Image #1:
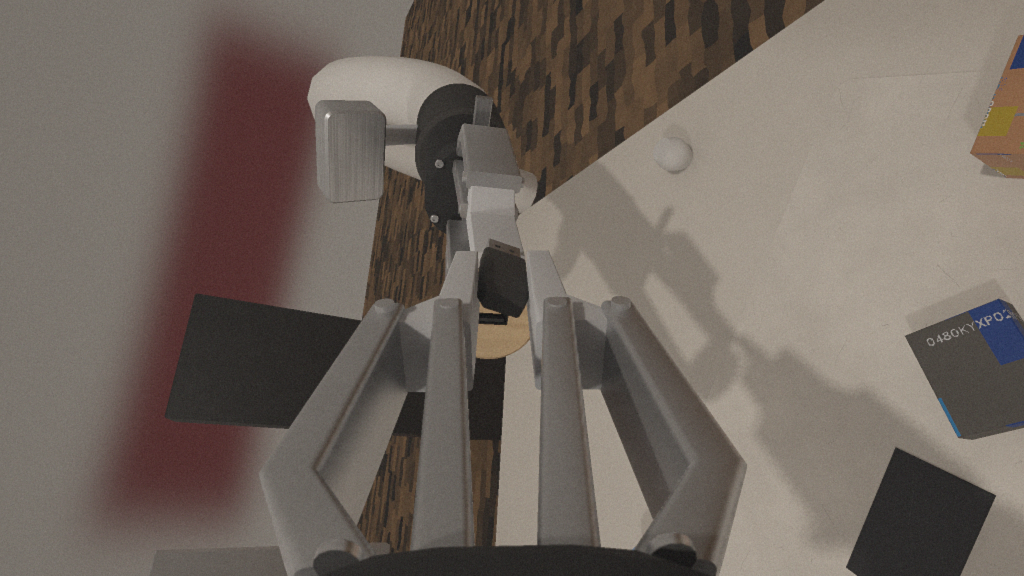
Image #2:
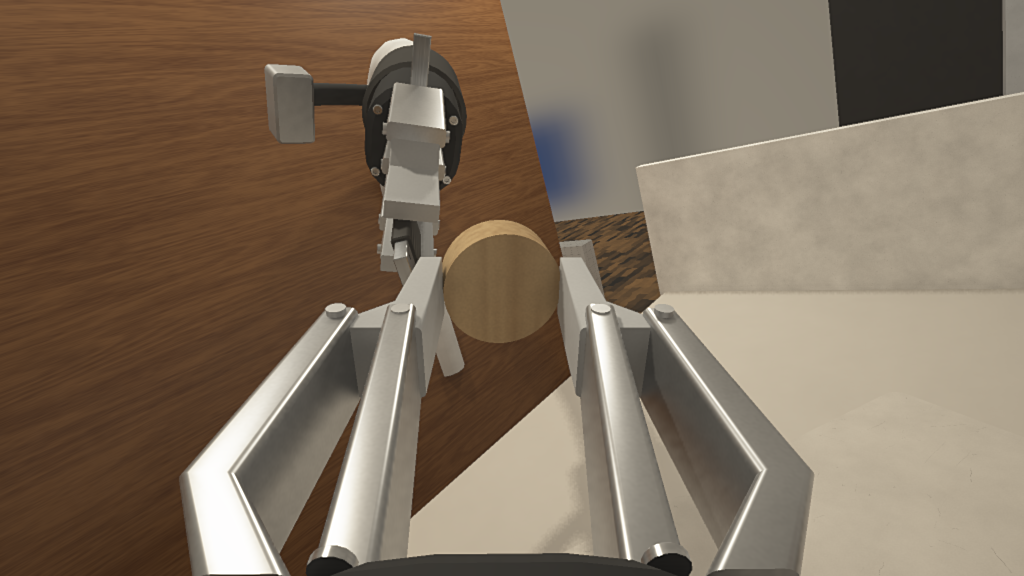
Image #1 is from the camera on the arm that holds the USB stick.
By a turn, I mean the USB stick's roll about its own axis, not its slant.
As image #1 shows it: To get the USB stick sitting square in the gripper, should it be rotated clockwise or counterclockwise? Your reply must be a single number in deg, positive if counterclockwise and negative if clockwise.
20
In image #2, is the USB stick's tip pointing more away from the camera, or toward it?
Toward
